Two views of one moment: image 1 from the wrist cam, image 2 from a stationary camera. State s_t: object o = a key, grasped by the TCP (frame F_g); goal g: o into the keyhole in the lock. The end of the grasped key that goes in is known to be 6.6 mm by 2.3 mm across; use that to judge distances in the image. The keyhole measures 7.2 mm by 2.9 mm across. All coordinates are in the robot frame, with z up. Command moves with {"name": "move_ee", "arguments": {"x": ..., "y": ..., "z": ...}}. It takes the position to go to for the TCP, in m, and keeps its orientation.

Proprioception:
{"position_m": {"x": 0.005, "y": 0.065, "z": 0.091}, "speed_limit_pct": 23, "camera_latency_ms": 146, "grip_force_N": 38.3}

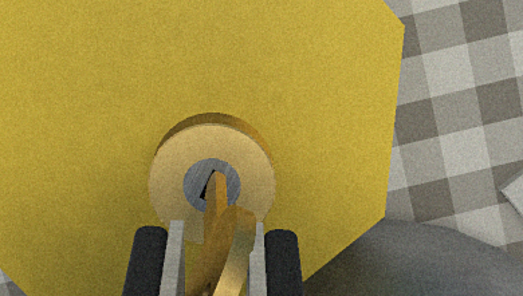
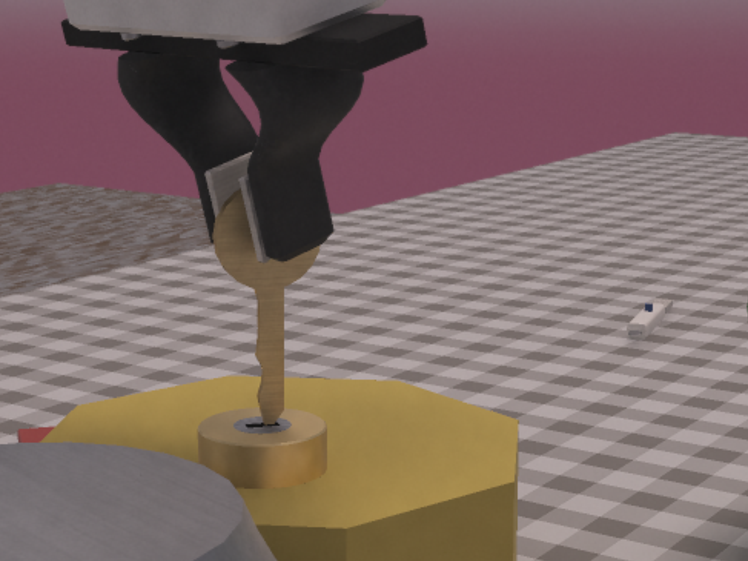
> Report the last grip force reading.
38.3 N
